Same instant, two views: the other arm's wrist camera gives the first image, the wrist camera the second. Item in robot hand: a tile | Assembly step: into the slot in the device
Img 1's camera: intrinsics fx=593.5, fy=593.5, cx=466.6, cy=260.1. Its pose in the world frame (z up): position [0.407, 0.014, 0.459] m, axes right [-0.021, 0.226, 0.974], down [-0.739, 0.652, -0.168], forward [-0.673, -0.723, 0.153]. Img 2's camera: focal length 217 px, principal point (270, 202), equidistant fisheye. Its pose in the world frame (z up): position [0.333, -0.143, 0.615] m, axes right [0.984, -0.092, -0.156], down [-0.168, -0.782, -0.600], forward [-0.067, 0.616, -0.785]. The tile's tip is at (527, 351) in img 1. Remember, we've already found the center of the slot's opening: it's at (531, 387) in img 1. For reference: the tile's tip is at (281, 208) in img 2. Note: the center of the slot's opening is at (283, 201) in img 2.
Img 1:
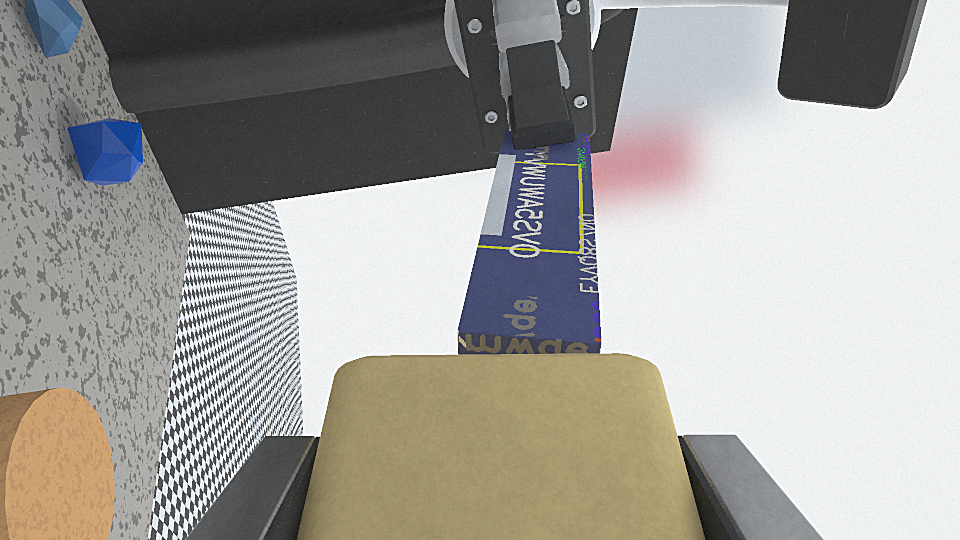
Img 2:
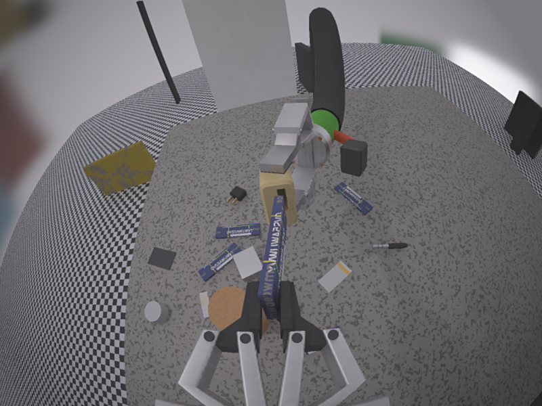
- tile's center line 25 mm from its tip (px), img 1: (535, 265)
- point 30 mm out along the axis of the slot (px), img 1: (522, 256)
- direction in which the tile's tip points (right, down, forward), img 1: [-0.14, 0.57, -0.81]
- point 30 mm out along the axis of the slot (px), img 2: (287, 227)
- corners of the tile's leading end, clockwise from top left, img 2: (274, 196), (283, 195), (287, 220), (279, 221)
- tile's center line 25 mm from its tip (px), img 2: (278, 229)
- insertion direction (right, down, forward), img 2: [-0.05, -0.61, 0.79]
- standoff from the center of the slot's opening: 8.9 mm
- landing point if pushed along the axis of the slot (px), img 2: (280, 201)
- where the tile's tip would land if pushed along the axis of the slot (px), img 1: (530, 396)
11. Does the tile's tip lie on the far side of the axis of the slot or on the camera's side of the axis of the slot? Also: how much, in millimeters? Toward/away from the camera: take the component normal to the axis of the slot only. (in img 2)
0.1 mm to the far side
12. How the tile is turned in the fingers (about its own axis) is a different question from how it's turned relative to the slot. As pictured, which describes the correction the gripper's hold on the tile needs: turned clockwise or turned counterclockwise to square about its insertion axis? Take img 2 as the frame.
It needs to be turned clockwise.
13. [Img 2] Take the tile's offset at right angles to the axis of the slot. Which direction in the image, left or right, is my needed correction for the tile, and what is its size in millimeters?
Right, 2.4 mm
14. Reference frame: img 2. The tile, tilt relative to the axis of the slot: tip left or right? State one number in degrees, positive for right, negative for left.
8
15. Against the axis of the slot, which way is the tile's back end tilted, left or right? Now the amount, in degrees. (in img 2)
8 degrees left
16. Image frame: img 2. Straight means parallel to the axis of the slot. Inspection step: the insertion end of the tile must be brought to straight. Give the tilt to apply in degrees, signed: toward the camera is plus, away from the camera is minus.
7°
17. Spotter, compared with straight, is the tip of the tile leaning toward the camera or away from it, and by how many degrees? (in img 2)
Away from the camera, 7°
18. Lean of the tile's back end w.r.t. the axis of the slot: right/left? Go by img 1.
right
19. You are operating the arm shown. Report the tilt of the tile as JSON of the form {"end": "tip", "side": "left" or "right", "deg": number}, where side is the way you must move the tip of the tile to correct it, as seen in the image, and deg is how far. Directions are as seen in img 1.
{"end": "tip", "side": "right", "deg": 6}
